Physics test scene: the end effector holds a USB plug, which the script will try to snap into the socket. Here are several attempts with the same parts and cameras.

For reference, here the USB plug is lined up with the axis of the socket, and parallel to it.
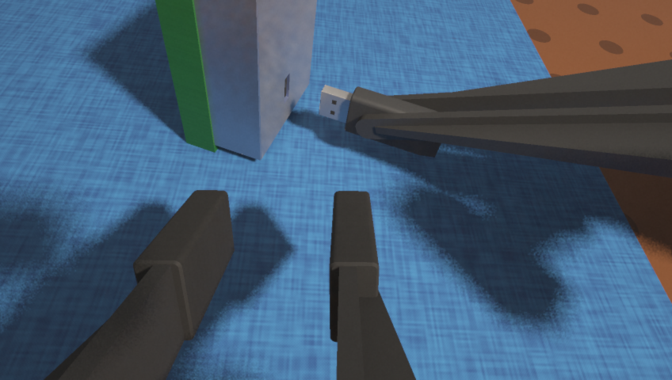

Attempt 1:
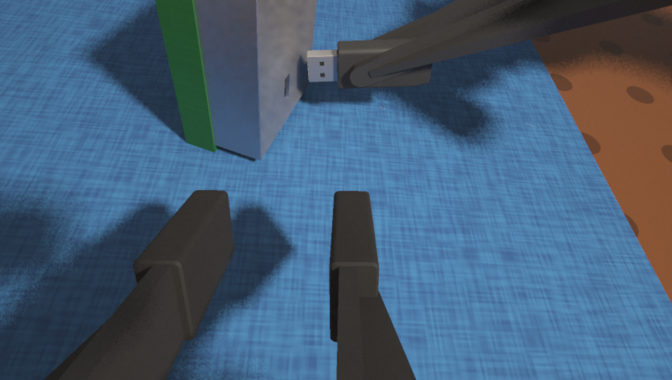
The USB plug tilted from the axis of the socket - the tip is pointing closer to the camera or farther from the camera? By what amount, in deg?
closer, 11°
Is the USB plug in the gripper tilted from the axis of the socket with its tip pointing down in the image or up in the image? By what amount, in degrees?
down, 19°
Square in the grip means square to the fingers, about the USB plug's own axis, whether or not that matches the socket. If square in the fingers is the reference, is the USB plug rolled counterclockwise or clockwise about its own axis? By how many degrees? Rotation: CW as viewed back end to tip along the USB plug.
0°
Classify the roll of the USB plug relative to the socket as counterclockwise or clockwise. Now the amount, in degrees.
0°
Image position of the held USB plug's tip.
x=308, y=66
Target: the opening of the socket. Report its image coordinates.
x=286, y=88

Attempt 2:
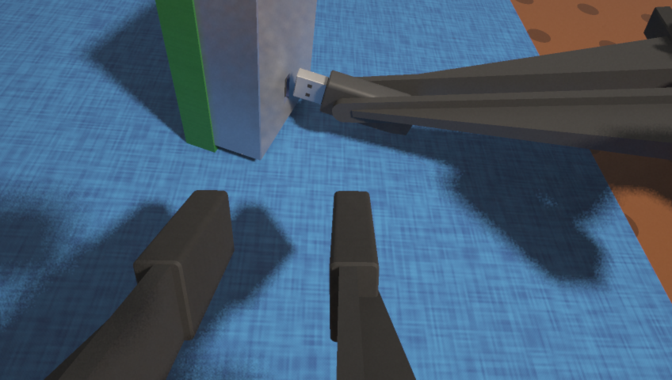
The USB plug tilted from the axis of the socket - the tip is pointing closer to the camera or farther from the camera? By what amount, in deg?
closer, 11°
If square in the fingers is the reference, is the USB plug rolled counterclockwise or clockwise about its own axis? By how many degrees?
counterclockwise, 10°
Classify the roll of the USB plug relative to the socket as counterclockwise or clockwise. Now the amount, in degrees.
counterclockwise, 10°
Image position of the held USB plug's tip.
x=296, y=82
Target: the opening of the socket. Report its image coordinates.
x=286, y=88

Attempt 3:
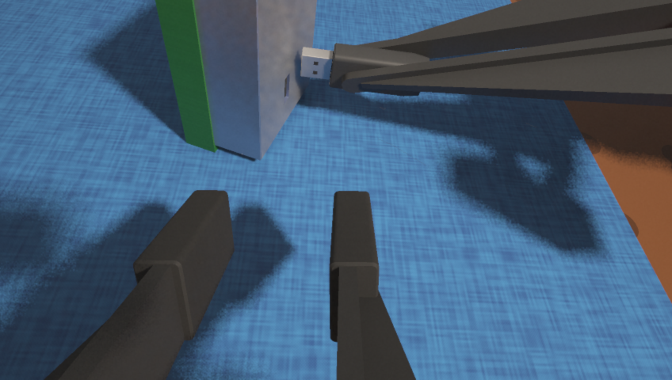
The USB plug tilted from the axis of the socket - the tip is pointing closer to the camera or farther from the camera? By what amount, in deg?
closer, 13°
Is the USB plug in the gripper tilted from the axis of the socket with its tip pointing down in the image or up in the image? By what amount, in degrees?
down, 10°
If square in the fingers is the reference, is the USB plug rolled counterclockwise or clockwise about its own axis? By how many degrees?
clockwise, 5°
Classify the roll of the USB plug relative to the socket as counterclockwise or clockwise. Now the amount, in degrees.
counterclockwise, 13°
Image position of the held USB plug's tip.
x=301, y=61
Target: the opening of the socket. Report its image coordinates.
x=286, y=88

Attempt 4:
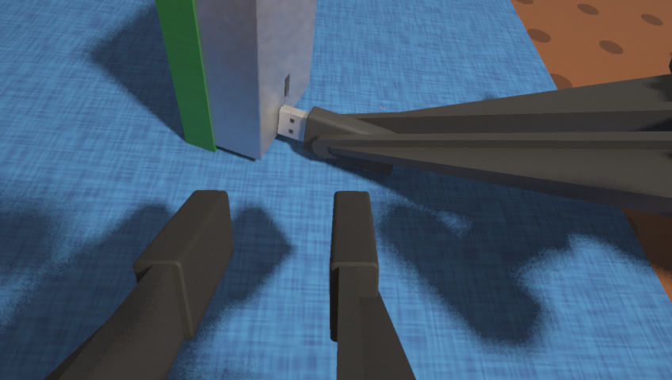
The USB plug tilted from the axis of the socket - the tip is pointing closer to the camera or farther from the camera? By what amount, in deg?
0°
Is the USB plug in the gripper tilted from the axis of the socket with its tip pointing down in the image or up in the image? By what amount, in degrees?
0°
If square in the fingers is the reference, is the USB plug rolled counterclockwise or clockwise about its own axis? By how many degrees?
clockwise, 7°
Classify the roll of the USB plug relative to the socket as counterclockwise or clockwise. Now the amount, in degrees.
clockwise, 7°
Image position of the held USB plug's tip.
x=280, y=119
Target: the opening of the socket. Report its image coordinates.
x=286, y=88

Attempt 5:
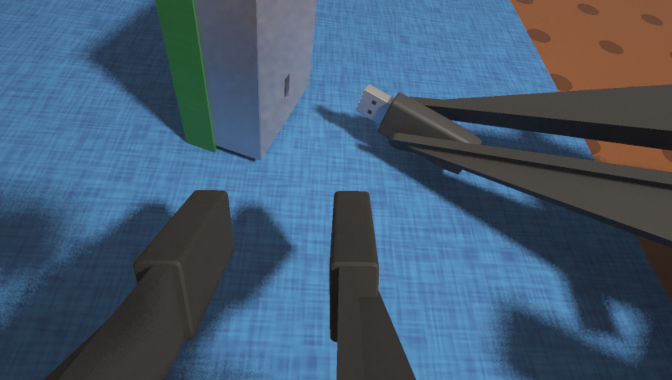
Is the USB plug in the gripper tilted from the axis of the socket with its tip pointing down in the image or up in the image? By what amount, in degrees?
up, 11°
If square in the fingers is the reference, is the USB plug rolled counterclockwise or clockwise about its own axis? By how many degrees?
clockwise, 26°
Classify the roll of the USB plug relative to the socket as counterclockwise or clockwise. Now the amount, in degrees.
0°
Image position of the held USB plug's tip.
x=361, y=97
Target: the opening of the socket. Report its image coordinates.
x=286, y=88

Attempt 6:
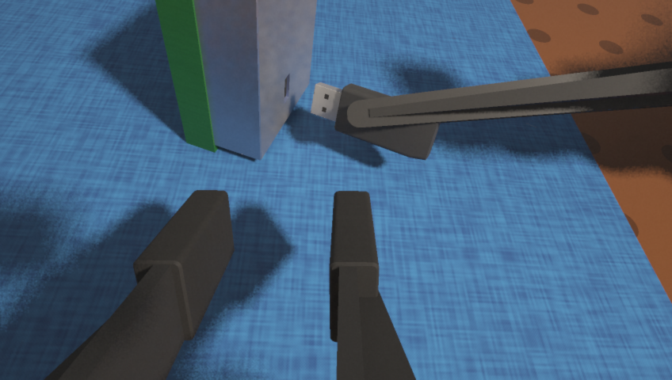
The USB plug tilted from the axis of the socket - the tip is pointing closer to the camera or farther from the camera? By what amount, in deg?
farther, 11°
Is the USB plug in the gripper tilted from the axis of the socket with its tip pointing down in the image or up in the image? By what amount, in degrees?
up, 1°
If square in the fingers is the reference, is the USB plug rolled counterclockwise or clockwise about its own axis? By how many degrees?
counterclockwise, 21°
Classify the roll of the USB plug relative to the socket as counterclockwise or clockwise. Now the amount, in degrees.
clockwise, 21°
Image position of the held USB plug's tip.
x=315, y=97
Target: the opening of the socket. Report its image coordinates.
x=286, y=88

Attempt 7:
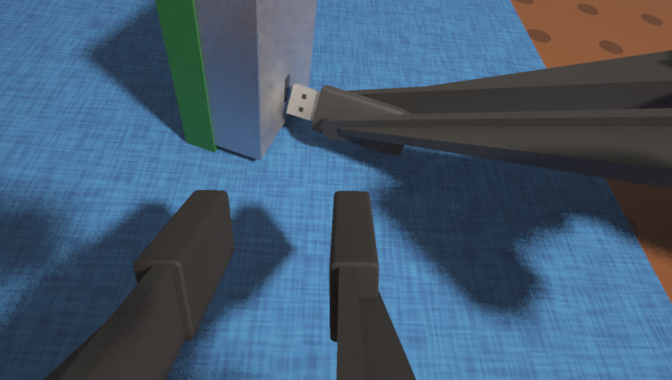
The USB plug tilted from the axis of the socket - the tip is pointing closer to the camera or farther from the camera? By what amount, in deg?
0°
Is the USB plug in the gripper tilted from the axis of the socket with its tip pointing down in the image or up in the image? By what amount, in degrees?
0°
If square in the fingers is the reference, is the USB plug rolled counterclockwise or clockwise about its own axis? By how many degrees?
clockwise, 29°
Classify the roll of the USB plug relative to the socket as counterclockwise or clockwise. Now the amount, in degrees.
clockwise, 30°
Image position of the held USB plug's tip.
x=290, y=98
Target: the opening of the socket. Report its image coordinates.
x=286, y=88
